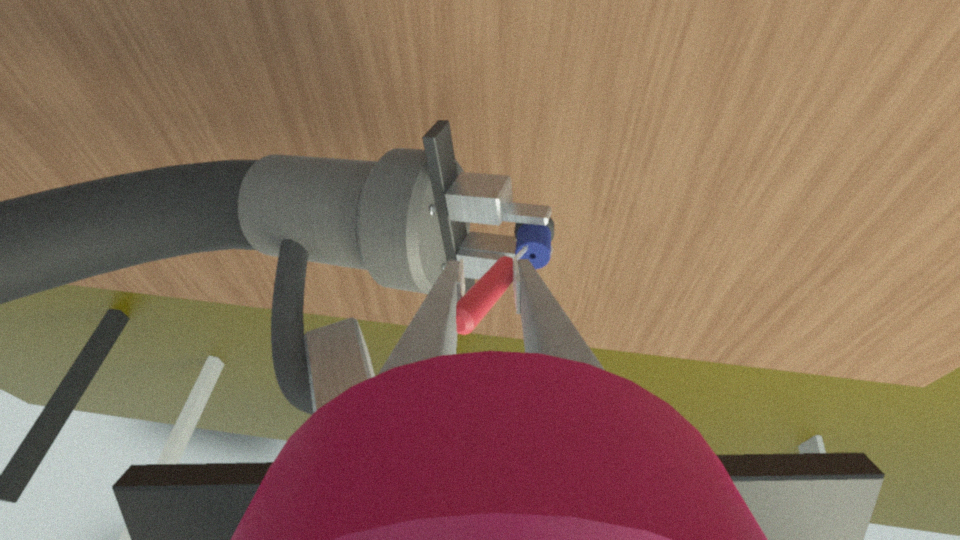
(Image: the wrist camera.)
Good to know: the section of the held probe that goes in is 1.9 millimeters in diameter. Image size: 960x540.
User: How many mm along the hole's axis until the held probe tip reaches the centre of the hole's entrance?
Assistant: 0.2 mm

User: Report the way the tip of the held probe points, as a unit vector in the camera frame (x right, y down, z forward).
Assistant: [0.41, -0.41, 0.81]

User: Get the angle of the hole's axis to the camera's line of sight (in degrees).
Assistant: 37.7 degrees

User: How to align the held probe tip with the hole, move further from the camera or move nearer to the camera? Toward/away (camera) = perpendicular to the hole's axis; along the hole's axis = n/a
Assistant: further

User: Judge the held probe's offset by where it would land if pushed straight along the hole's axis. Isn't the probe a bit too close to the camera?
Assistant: Yes

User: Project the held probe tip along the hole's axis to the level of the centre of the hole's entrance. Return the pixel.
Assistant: [527, 245]

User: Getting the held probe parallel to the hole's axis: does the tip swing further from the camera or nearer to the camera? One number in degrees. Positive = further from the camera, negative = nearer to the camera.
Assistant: -12.0

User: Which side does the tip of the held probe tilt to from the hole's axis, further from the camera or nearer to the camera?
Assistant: further

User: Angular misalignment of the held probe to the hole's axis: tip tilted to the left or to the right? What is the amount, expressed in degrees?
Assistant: right, 17.3 degrees

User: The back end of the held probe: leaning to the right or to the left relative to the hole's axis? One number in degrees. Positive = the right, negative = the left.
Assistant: -17.3

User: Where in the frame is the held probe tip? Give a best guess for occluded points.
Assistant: [527, 245]

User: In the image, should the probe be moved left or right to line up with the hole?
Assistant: Right

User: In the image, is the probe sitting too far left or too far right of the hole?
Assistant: Left

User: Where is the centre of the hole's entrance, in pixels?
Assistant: [532, 256]
